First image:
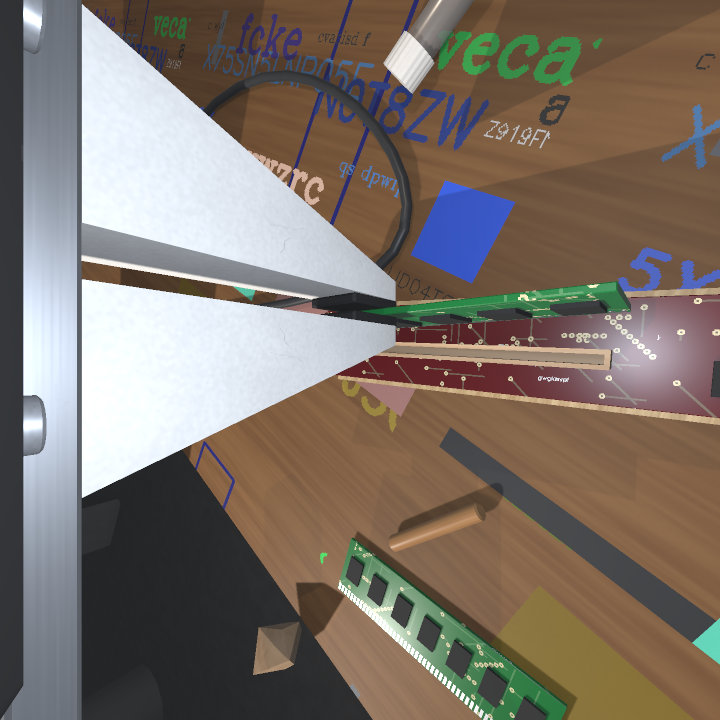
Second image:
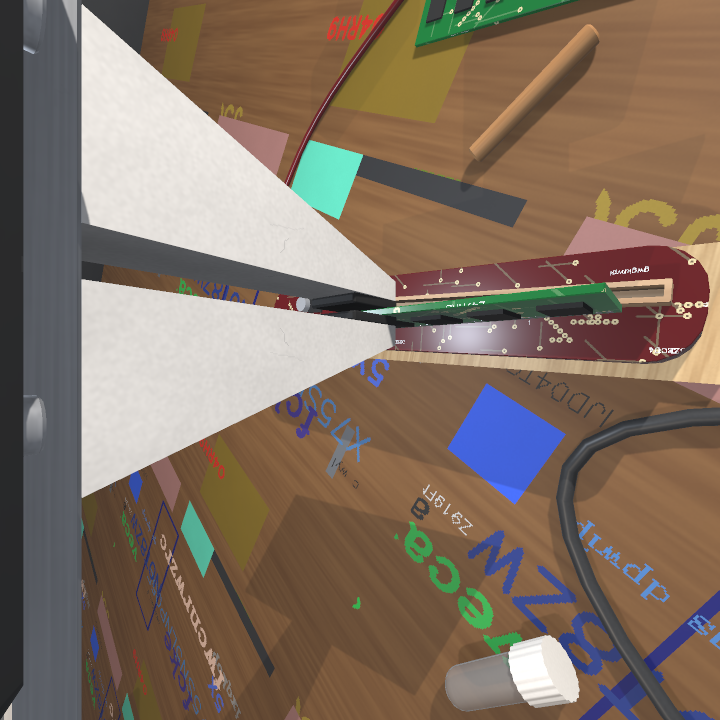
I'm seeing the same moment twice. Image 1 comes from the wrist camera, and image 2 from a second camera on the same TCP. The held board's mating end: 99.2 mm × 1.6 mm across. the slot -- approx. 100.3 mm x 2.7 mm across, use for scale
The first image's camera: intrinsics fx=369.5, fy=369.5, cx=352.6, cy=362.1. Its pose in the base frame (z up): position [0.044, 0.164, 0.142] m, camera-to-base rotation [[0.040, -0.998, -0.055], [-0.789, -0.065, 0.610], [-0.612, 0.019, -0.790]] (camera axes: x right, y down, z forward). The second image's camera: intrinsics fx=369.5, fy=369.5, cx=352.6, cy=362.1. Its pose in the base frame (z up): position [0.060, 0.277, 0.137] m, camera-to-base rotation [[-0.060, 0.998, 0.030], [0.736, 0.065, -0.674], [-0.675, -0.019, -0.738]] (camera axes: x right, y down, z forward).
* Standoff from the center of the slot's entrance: 11.8 mm
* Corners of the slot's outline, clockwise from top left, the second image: (347, 303), (655, 284), (654, 296), (347, 309)
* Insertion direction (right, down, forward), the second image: [0.67, 0.02, 0.74]
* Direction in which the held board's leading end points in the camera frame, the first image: [0.64, 0.00, 0.76]
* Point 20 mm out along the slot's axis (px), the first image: (394, 350)
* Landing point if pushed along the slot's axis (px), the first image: (442, 325)
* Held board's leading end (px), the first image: (426, 323)
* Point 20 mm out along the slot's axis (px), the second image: (425, 290)
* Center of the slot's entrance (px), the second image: (458, 300)
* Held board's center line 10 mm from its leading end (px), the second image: (403, 321)
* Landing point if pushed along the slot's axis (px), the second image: (440, 327)
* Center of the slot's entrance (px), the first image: (425, 350)
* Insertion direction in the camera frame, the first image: [0.61, -0.02, 0.79]
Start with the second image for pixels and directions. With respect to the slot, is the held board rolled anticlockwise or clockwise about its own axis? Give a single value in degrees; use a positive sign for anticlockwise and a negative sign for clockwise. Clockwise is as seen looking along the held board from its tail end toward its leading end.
+4
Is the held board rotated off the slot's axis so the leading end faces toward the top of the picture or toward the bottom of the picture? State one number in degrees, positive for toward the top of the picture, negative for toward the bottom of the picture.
0
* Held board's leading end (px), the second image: (421, 324)
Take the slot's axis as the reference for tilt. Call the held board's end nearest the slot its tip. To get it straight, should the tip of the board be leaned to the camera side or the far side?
Lean it 3° to the camera side.
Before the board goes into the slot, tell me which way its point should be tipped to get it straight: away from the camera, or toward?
Toward
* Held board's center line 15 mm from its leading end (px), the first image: (398, 319)
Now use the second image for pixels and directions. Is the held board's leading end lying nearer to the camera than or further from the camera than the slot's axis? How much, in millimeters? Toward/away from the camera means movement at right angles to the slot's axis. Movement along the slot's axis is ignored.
Further, 3.5 mm
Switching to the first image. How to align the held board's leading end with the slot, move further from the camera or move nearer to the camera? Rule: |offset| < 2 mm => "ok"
Further
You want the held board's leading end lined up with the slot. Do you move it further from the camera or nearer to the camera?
Further
